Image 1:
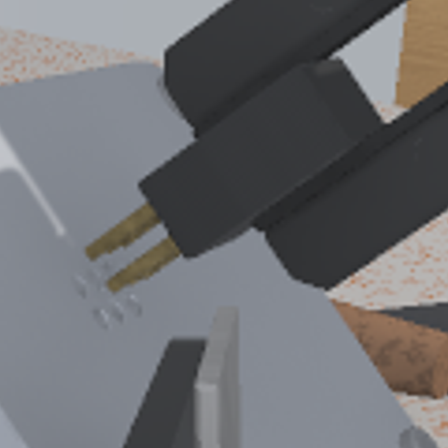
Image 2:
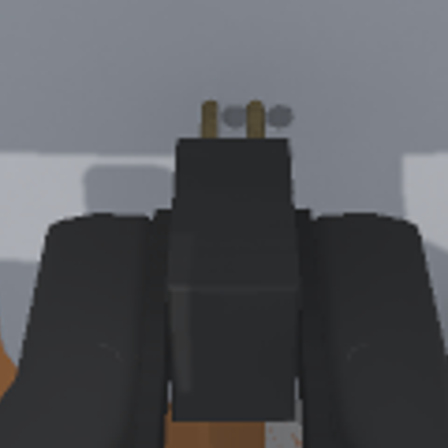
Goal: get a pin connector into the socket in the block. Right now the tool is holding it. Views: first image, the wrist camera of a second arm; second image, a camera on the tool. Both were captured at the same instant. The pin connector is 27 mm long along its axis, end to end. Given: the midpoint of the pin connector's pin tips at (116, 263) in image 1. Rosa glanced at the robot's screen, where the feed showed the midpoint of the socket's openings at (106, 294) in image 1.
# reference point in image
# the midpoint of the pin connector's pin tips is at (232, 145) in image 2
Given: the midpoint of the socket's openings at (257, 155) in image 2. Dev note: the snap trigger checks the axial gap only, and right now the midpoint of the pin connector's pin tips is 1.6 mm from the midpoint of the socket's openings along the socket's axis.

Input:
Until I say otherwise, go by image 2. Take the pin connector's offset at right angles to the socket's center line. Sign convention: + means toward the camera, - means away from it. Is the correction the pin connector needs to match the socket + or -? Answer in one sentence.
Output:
The correction is -.

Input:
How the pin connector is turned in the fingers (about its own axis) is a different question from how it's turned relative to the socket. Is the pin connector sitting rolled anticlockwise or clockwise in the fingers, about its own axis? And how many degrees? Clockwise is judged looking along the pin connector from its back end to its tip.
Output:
0.0°
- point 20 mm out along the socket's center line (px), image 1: (277, 172)
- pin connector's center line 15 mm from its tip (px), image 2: (233, 253)
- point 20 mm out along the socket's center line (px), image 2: (261, 302)
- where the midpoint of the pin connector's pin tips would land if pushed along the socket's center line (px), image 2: (232, 135)
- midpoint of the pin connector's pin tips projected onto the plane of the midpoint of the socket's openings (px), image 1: (103, 273)

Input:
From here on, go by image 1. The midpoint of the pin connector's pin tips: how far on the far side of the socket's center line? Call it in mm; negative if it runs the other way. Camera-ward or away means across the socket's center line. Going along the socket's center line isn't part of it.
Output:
2.1
